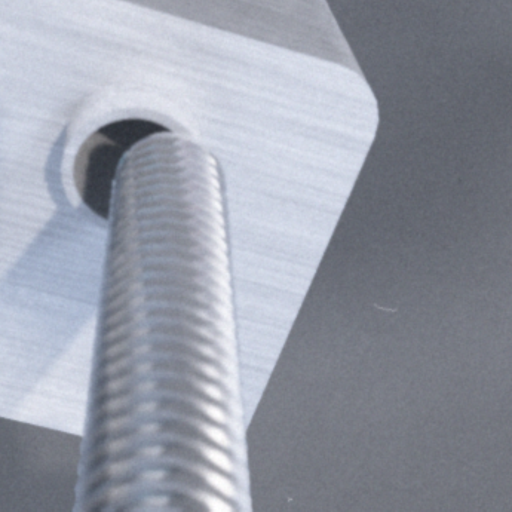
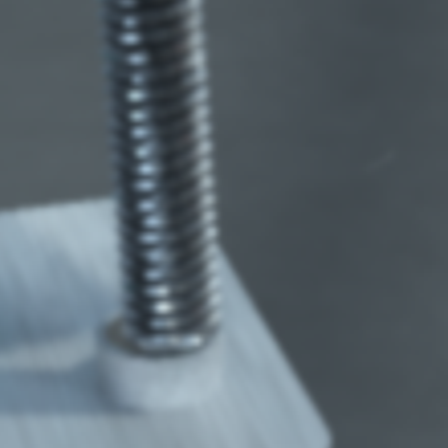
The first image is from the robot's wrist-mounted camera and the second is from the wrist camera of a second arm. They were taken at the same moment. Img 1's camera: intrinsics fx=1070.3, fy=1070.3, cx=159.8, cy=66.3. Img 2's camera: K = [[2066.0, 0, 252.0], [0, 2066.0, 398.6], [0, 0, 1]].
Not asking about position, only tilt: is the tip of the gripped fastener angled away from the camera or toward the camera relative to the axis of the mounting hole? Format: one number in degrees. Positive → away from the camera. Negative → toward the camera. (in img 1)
0
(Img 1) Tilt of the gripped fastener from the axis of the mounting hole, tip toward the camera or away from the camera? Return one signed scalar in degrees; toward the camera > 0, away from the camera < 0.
0
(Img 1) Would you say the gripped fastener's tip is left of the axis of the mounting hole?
No
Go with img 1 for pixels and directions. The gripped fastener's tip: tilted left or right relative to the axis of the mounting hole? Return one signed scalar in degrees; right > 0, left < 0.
2
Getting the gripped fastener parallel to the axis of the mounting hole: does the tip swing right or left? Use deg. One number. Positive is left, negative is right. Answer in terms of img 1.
2
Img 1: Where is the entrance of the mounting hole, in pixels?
(133, 172)
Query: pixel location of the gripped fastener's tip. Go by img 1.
(169, 180)
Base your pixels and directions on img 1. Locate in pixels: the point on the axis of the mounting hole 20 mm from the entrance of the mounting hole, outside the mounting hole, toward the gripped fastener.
(132, 277)
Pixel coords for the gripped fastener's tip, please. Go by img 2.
(172, 331)
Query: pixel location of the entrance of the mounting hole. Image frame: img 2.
(157, 330)
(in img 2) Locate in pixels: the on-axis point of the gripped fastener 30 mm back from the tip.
(155, 90)
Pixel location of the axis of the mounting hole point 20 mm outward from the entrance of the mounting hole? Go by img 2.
(149, 177)
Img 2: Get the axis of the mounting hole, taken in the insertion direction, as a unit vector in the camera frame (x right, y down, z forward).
[0.03, 0.88, 0.48]
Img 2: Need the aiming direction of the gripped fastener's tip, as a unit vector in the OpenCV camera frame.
[0.04, 0.89, 0.45]
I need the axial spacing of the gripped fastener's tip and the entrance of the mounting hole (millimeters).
1.5 mm
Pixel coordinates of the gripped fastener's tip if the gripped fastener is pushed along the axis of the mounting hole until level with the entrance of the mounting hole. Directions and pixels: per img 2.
(172, 342)
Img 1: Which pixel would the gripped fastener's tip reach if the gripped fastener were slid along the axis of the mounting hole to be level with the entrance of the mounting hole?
(169, 173)
